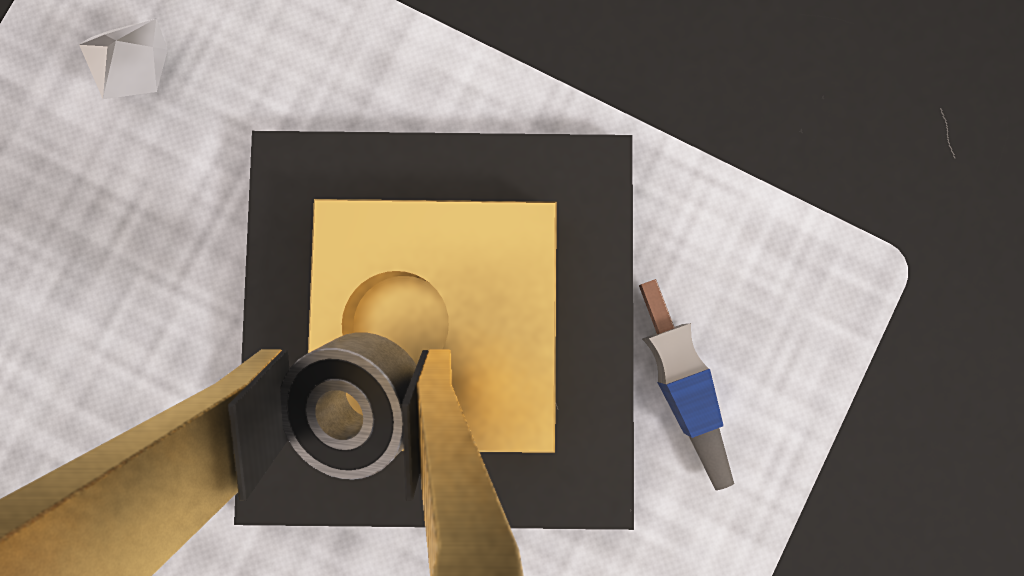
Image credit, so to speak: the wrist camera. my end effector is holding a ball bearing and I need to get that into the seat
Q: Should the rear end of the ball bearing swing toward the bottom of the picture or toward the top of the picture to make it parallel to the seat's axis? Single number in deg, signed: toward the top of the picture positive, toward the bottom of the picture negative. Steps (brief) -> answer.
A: Leading end at (367, 393)
10 mm back along its center line: (347, 409)
If it were straight, that would be at (357, 397)
The difference has a component of 12.0 px toward the bottom of the picture
At about 4.51 px/mm, that's 12.0 / 4.51 = 2.7 mm
Its rear end leans asin(2.7 / 10) = 16° that way, so its leading end points toward the top of the picture
Answer: 16
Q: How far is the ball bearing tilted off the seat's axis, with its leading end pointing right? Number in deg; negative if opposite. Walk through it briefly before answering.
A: Leading end at (367, 393)
10 mm back along its center line: (347, 409)
If it were straight, that would be at (357, 397)
The difference has a component of 10.9 px left
At about 4.45 px/mm, that's 10.9 / 4.45 = 2.4 mm
Its rear end leans asin(2.4 / 10) = 14° that way, so its leading end points right
Answer: 14
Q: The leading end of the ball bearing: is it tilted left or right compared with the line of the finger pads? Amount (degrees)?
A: 14 degrees right
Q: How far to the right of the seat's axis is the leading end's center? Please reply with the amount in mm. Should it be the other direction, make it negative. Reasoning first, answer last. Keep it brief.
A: Leading end at (367, 393), seat at (395, 324)
Gap along the axis ≈ 32.1 mm
Pushed straight in, it lands at (392, 385)
Its miss has a component of 2.3 px left
Scale that way ≈ 3.46 px/mm
Offset = 2.3 / 3.46 = 0.7 mm
Answer: -0.7
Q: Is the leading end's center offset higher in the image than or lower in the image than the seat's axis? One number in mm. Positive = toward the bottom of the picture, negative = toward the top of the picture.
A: 17.6
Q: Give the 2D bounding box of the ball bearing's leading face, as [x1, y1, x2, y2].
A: [310, 332, 426, 453]
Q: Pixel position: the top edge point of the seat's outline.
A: (396, 271)
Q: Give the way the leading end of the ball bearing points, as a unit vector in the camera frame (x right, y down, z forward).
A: [0.24, -0.19, 0.95]
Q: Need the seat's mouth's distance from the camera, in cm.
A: 19.4 cm
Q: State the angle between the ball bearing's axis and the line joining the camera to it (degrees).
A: 33
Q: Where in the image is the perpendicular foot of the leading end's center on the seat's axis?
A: (371, 320)
